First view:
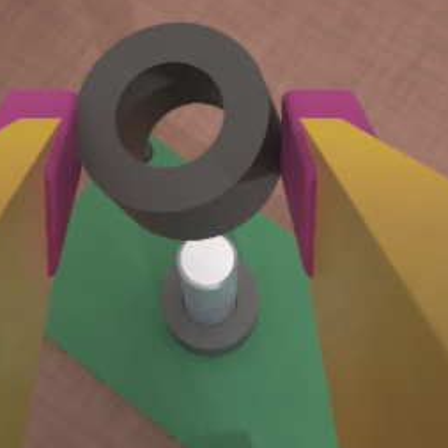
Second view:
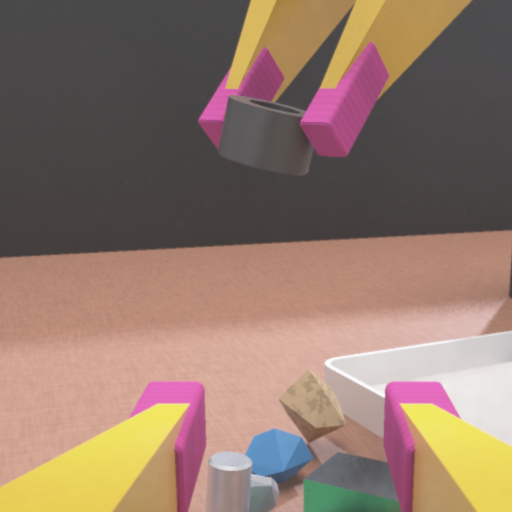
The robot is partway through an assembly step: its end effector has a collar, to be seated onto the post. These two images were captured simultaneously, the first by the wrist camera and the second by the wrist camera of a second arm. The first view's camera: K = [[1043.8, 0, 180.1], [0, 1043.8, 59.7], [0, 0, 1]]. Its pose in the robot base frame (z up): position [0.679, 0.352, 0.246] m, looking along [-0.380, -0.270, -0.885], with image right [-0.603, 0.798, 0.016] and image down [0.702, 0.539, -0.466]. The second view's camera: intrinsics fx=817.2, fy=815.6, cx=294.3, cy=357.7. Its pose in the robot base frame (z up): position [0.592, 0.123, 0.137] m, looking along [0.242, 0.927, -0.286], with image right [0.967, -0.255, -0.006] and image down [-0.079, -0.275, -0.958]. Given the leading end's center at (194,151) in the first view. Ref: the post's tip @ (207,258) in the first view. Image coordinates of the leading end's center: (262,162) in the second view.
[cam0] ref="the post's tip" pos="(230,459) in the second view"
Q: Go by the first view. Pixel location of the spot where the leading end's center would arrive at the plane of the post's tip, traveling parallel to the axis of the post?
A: (205,281)

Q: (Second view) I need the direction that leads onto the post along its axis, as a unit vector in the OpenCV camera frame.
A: [-0.08, 0.96, 0.26]

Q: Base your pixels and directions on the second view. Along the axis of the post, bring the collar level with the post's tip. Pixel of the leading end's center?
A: (242,455)

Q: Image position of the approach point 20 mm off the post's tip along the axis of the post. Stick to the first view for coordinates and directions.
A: (205,232)

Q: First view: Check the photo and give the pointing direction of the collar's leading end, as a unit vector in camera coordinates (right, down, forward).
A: [0.22, 0.39, 0.89]

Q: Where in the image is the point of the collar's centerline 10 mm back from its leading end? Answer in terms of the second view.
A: (271,121)

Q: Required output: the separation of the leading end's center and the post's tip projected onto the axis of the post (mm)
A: 78 mm

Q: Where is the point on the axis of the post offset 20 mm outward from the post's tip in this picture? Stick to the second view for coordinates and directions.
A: (234,388)

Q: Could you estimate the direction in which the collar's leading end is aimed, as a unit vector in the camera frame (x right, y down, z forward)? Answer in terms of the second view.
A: [-0.23, 0.90, 0.37]

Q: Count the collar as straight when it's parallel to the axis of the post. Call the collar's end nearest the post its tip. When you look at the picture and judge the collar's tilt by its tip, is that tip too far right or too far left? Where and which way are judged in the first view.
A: The tip is too far right.

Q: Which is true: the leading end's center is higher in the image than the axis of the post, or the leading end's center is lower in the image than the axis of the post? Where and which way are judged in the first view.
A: Lower

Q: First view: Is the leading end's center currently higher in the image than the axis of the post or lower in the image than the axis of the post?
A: Lower

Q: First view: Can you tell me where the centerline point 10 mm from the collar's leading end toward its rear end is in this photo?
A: (176,124)
